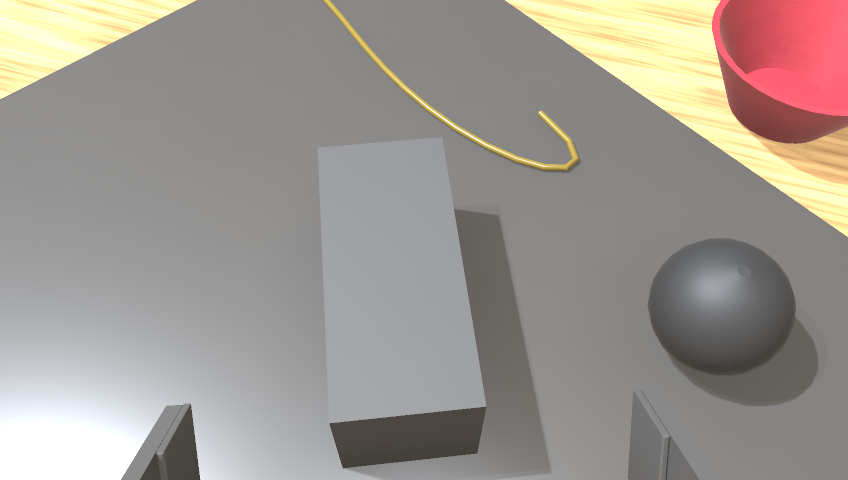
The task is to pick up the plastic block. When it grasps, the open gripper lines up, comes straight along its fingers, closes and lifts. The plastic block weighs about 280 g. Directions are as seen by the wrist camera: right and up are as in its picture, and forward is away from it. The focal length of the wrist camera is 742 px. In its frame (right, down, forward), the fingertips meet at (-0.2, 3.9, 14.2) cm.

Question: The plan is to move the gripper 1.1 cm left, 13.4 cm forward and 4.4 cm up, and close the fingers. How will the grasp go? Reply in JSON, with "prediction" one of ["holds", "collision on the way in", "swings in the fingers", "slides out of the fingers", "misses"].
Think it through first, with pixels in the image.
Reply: Open fingertips: (277, 228) and (499, 222)
Their height above the table: 5.9 cm
Way in: clear.
Between the pads: nothing. They close 0.3 cm to the side of it.
Answer: {"prediction": "misses"}
